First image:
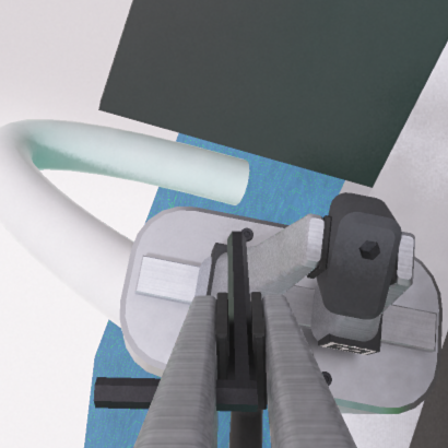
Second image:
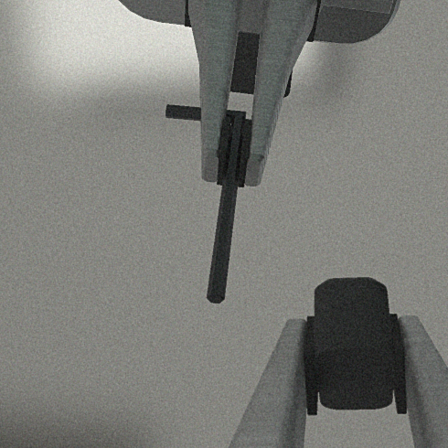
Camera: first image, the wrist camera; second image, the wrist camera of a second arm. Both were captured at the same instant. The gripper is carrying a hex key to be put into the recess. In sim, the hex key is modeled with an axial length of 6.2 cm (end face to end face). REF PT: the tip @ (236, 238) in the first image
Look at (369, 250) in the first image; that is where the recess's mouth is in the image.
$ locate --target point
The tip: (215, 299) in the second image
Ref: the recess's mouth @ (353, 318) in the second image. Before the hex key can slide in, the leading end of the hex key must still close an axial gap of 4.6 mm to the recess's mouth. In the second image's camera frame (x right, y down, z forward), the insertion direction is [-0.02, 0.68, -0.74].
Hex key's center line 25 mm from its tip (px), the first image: (238, 287)
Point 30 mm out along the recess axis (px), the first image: (400, 313)
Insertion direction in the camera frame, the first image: [0.05, -0.16, 0.99]
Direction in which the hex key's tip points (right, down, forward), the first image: [0.05, -0.16, 0.99]
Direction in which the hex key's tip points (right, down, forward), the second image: [-0.02, 0.68, -0.74]
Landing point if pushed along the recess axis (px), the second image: (213, 318)
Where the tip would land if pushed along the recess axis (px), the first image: (236, 230)
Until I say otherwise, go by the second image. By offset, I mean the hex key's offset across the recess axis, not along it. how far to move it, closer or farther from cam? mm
closer, 2.1 mm
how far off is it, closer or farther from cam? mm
farther, 2.1 mm
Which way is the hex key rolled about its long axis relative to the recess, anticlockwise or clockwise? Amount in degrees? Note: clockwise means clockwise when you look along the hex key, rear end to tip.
11° anticlockwise
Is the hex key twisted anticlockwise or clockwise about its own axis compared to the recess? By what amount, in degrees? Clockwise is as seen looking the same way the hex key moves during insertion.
11° anticlockwise
